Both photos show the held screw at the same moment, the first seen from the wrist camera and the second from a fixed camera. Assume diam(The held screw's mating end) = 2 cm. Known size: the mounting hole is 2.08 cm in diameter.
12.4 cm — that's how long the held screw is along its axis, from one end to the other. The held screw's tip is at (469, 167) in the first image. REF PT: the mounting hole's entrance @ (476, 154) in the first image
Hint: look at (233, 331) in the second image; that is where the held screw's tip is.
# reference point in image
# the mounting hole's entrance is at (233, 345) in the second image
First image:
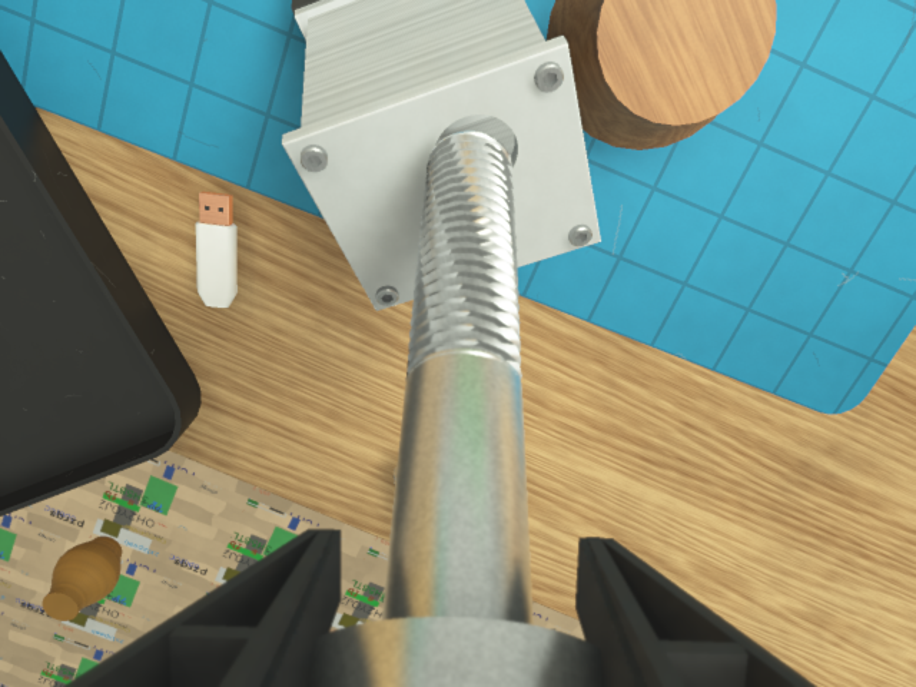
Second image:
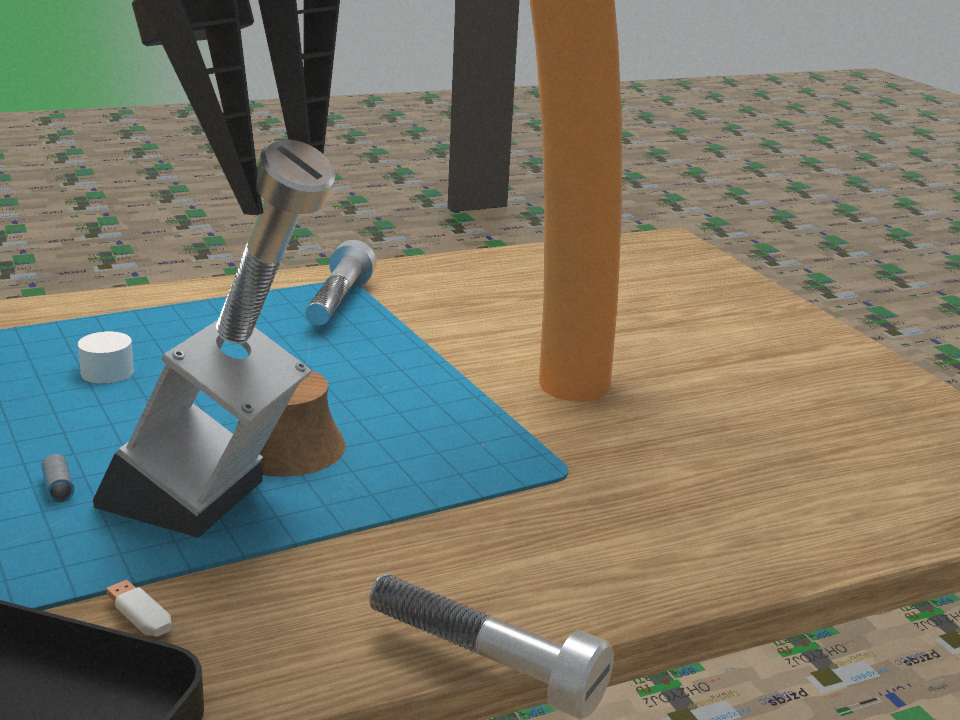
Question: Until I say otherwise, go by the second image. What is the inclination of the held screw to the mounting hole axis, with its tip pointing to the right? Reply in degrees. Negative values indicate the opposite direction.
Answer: 4
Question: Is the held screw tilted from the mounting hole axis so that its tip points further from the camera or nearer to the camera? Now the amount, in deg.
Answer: Further, 8°
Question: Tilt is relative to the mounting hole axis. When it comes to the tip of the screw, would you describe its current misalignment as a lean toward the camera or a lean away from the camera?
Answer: Away
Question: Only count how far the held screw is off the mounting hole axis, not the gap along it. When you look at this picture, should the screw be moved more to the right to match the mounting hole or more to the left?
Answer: right
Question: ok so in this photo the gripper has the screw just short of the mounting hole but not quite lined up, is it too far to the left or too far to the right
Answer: too far to the left
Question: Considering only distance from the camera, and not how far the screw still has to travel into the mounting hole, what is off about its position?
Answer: It is too close to the camera
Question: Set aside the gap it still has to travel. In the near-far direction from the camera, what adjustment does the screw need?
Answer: Move it farther from the camera.
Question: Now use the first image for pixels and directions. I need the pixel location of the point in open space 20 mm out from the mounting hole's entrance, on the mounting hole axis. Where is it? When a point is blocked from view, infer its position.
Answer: (489, 202)
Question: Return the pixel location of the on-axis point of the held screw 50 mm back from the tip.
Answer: (465, 326)
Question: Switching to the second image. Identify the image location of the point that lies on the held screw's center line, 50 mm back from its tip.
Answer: (258, 268)
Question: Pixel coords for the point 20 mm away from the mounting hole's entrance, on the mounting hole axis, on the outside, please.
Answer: (247, 320)
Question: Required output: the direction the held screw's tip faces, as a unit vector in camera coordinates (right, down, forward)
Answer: [-0.39, 0.65, 0.65]
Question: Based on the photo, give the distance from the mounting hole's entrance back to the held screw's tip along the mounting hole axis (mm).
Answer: 9.5 mm
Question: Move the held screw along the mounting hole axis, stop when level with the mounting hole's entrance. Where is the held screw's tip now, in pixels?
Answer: (227, 343)
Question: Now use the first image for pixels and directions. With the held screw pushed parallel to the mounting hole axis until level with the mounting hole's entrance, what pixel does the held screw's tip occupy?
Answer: (464, 145)
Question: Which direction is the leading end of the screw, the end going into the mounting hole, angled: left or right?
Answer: right
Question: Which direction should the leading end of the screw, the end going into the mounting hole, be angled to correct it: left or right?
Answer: left
